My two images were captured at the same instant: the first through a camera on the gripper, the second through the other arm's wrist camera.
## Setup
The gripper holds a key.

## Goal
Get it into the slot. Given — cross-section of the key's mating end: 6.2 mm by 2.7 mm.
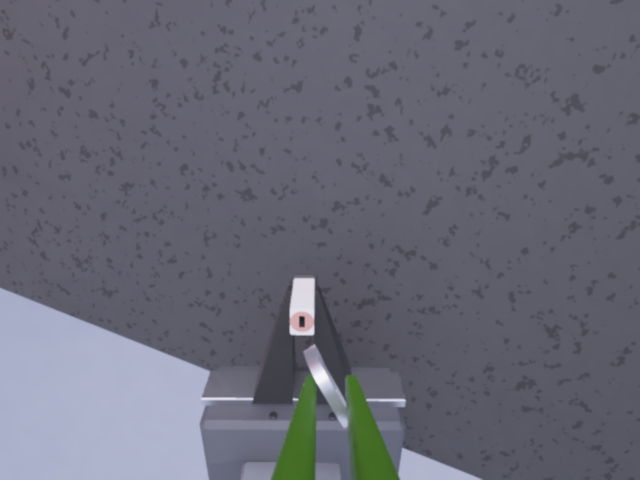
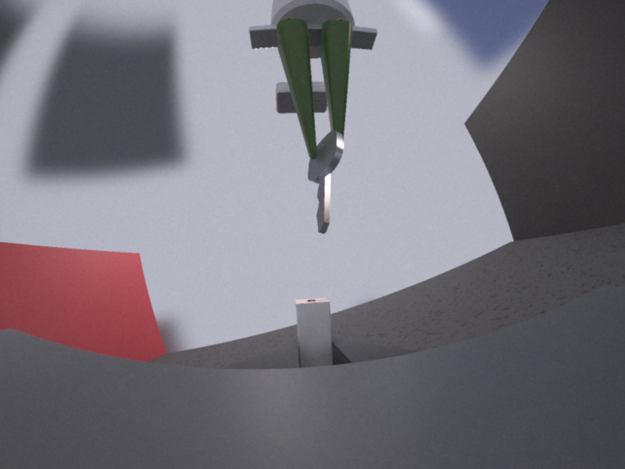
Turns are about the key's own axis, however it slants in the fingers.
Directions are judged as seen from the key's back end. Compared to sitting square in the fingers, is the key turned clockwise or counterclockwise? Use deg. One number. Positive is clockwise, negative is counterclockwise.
-30

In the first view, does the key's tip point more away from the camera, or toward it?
Away
